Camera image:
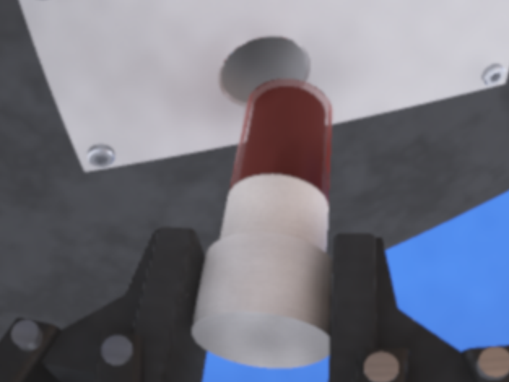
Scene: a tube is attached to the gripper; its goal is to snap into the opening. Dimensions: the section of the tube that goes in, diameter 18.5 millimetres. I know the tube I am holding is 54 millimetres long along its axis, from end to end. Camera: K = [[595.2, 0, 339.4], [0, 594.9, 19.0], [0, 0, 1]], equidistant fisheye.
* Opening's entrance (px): (265, 73)
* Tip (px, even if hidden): (289, 107)
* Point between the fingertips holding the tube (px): (270, 264)
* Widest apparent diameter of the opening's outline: 88 px
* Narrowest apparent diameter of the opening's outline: 64 px
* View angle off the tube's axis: 44°
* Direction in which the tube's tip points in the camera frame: [0.02, -0.57, 0.82]
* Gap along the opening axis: 6.2 mm
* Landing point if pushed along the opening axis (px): (282, 88)
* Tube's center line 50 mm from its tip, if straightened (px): (368, 313)
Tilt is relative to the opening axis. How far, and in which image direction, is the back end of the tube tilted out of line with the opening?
19° to the left
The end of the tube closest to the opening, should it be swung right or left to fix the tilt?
It should be swung left.
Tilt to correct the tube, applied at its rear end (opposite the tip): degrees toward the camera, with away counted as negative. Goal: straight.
-7°
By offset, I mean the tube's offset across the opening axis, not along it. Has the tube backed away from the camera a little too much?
Yes
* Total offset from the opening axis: 6.6 mm
